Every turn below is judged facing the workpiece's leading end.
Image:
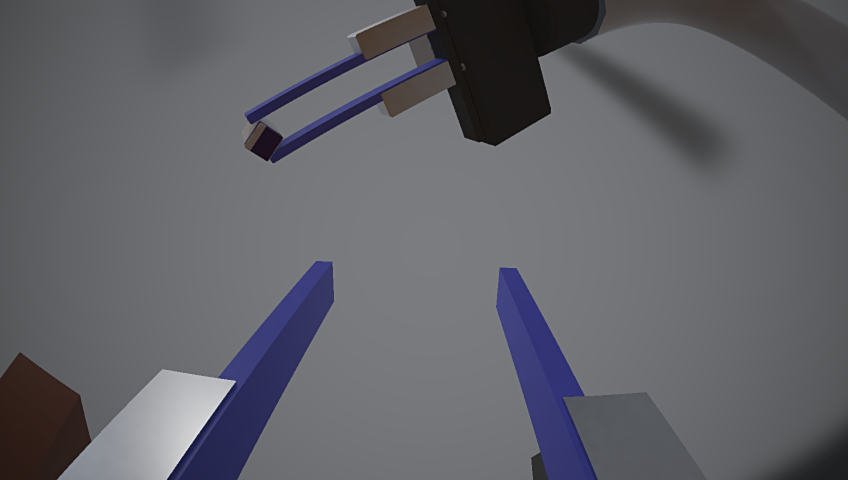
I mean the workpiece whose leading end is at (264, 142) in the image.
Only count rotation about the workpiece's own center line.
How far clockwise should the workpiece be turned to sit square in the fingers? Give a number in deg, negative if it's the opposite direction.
+27

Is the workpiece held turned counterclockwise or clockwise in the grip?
counterclockwise
